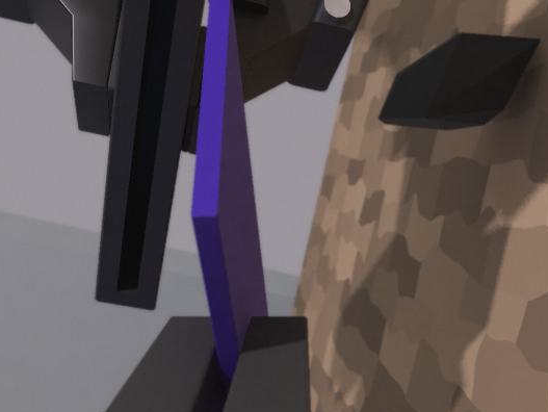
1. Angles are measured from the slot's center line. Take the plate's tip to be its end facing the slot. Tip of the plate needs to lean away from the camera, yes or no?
Yes
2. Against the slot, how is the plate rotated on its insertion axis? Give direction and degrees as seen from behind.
Anticlockwise 16°
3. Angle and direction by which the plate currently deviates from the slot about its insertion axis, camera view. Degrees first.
16° counterclockwise
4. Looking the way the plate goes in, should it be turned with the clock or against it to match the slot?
With it
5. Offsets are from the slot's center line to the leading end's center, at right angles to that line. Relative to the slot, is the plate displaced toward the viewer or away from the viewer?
Away from the viewer
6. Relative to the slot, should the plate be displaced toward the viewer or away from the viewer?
Toward the viewer
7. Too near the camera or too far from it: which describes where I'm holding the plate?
Too far from it.
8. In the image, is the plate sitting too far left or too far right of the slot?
Right
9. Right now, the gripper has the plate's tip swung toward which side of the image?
Left
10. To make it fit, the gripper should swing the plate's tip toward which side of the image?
Right
